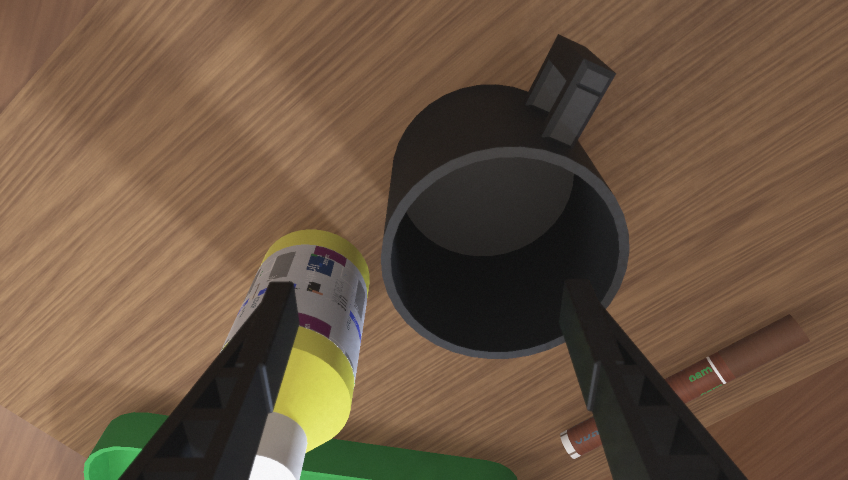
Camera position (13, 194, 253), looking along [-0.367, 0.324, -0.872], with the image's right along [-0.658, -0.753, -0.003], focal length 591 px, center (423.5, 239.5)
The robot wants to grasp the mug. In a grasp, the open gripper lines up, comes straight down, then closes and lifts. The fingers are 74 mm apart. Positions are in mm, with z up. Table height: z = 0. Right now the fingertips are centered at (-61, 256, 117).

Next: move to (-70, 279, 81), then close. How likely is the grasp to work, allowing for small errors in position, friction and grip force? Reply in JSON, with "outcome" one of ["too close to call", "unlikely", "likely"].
{"outcome": "unlikely"}

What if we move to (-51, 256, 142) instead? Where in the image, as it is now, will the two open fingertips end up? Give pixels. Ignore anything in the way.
(249, 340) and (560, 338)

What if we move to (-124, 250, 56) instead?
(450, 303) and (633, 302)

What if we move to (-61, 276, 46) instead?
(297, 225) and (483, 223)

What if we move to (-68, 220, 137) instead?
(409, 287) and (724, 285)
